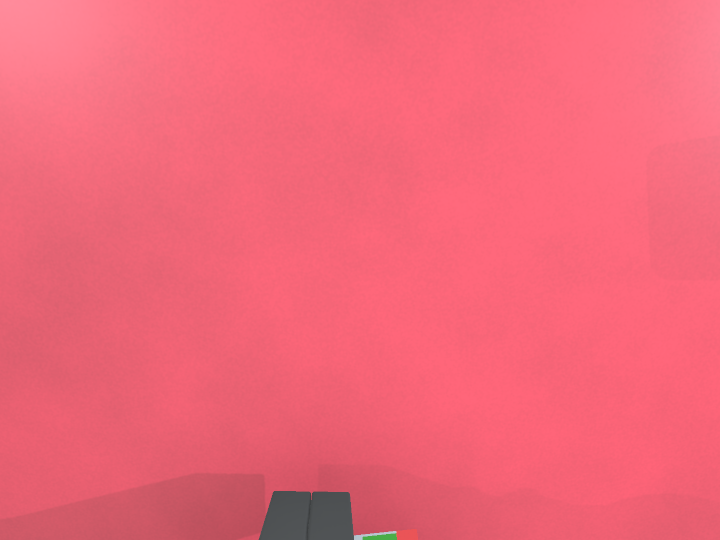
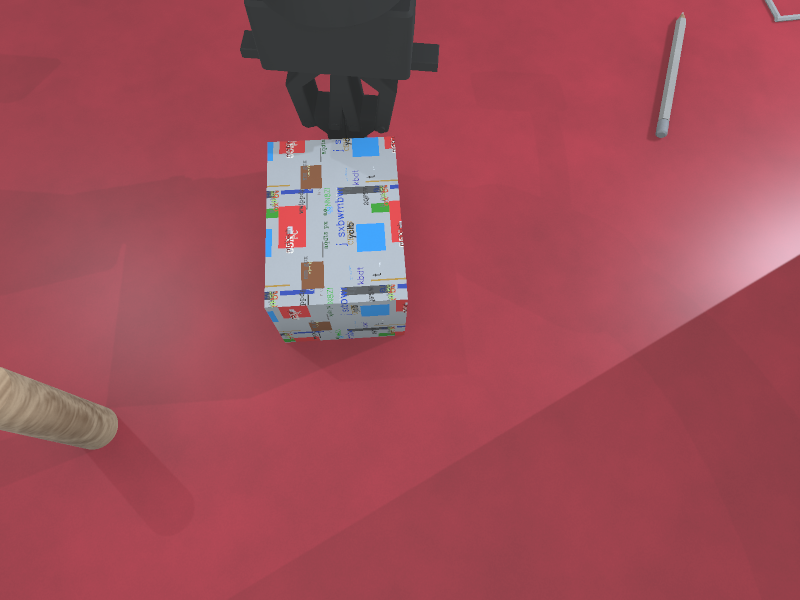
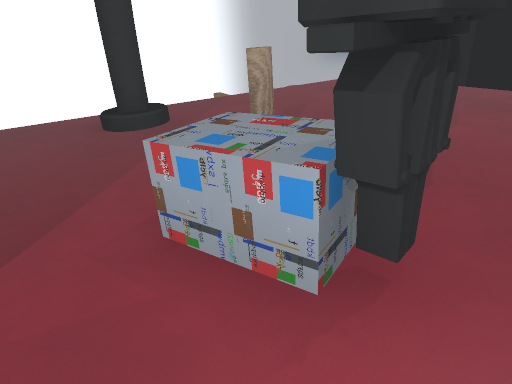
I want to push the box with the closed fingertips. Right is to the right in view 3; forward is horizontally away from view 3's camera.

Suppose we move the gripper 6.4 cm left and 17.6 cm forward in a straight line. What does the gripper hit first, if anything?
The box
